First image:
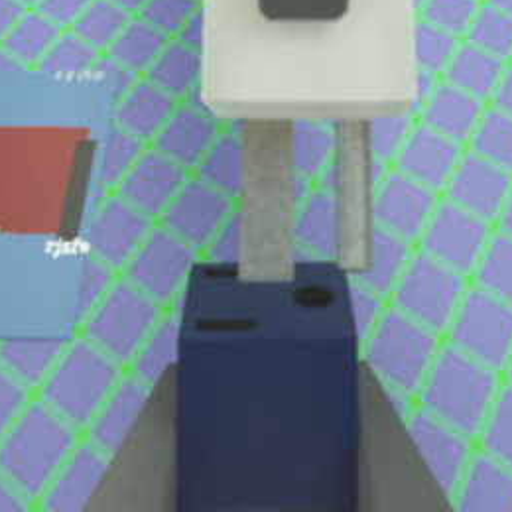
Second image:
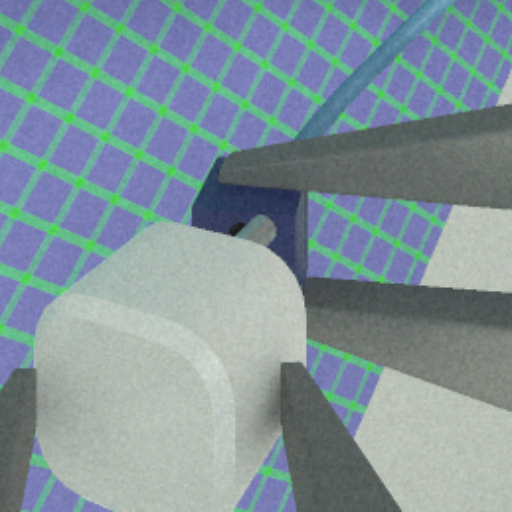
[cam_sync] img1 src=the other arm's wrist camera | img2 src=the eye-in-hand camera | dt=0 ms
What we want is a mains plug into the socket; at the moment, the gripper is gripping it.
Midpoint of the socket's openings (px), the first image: (268, 297)
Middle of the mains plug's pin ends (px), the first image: (308, 269)
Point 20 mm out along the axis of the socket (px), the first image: (268, 139)
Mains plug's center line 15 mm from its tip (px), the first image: (307, 139)
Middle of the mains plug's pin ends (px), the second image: (264, 262)
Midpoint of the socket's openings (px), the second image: (242, 271)
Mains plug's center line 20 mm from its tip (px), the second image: (212, 319)
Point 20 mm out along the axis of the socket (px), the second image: (221, 334)
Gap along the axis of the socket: 6 mm
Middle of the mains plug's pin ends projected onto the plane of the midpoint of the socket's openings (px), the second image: (268, 246)
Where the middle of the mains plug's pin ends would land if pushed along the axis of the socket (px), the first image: (307, 316)
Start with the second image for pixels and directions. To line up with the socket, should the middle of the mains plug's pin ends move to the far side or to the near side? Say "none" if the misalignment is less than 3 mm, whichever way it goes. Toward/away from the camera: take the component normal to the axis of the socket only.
Far side
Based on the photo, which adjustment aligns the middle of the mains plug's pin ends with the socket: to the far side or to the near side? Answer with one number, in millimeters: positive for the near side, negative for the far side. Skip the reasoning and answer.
-6
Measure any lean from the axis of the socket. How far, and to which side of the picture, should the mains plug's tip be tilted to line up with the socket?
14.7° to the left
